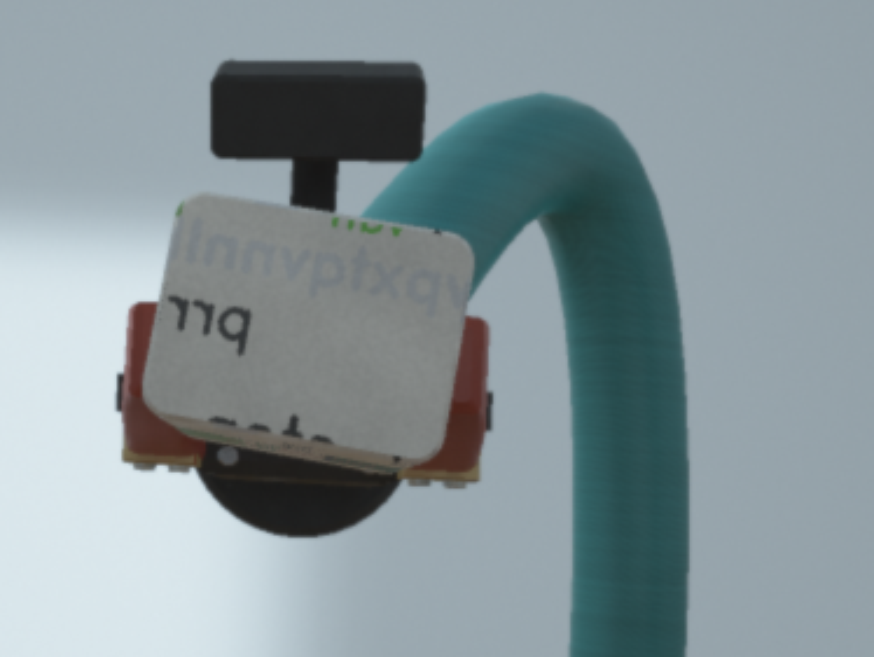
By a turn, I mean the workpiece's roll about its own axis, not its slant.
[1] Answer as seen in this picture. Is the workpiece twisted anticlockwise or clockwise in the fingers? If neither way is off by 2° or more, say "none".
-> clockwise
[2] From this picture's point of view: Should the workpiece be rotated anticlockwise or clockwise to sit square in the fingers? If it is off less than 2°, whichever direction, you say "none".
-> anticlockwise
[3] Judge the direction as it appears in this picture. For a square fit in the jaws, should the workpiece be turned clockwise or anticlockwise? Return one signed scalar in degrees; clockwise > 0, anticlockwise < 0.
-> -7
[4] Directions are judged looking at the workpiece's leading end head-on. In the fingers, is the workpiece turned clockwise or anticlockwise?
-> clockwise
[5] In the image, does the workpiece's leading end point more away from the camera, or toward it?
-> toward
